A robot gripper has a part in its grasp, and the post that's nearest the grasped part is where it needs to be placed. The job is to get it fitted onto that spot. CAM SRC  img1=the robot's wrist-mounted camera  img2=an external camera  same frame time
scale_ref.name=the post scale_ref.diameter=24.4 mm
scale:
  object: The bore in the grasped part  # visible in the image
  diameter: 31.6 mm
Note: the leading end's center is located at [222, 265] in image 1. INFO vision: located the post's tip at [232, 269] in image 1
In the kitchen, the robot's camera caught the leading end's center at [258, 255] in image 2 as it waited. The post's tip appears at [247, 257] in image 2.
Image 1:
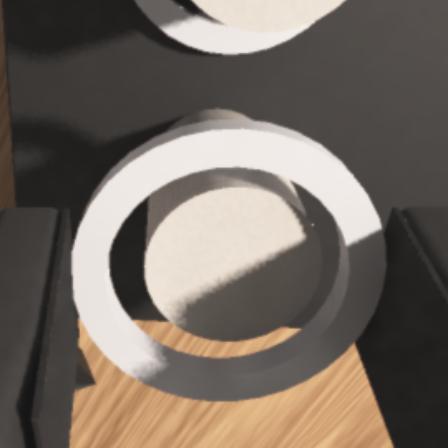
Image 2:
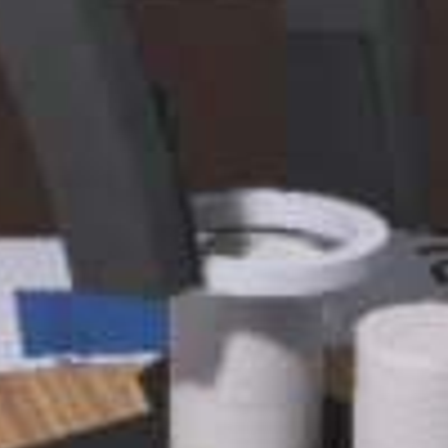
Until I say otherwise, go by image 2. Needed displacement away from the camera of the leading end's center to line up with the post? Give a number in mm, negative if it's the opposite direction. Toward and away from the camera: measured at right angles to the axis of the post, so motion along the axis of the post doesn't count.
-0.4

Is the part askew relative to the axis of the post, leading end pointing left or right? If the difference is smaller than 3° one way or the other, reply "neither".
neither
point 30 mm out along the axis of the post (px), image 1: [263, 422]
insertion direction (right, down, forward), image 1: [0.05, -0.48, 0.88]
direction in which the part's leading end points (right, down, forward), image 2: [0.04, 0.95, 0.32]
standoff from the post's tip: 0.2 mm
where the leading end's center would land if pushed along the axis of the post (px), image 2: [258, 257]
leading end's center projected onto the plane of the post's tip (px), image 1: [222, 264]

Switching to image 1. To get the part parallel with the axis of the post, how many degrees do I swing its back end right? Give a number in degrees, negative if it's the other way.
0

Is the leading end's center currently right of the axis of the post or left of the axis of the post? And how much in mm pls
left, 1.2 mm
